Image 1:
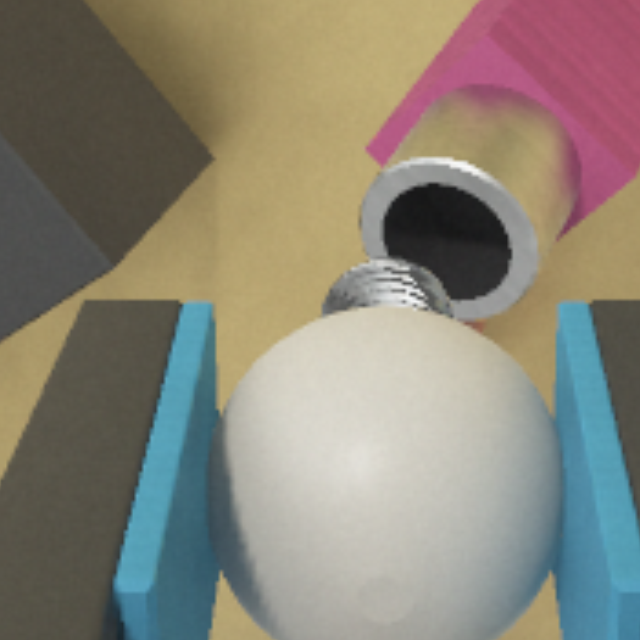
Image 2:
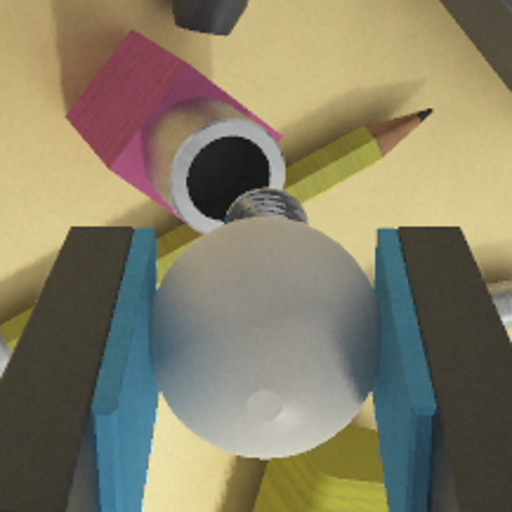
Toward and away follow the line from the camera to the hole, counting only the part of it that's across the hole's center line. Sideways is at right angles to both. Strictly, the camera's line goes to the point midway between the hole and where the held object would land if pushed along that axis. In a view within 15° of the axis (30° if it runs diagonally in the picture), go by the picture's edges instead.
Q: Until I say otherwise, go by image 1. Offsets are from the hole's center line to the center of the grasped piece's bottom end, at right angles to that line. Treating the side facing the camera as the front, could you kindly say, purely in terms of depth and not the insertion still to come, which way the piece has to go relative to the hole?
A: Toward the back
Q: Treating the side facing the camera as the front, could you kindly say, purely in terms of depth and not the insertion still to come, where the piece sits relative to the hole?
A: In front of it
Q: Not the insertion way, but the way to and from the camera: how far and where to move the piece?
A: 2 mm farther from the camera
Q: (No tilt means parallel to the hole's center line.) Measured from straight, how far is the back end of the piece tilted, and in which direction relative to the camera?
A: 16.7°, toward the camera
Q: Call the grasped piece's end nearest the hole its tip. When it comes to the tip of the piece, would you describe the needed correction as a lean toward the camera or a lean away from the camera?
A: Toward
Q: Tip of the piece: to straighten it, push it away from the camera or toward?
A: Toward
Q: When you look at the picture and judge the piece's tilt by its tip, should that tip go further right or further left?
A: The tip should go further right.
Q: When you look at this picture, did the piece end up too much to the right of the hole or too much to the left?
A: left
